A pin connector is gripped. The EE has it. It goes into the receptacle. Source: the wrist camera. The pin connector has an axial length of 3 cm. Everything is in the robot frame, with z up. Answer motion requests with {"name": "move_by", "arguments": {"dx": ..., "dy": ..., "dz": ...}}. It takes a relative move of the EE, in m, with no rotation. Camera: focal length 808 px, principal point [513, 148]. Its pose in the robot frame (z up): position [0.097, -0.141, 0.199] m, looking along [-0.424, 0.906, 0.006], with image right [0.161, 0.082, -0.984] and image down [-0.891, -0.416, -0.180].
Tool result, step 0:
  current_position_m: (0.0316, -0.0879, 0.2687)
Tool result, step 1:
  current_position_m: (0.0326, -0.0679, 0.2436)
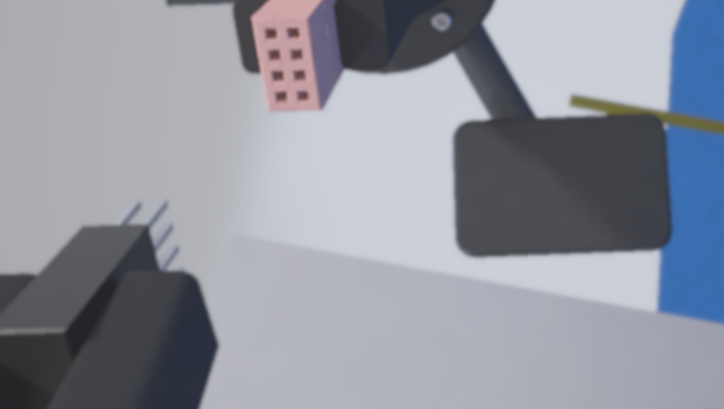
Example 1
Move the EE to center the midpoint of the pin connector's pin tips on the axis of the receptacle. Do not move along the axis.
{"name": "move_by", "arguments": {"dx": 0.0167, "dy": 0.0009, "dz": -0.0099}}
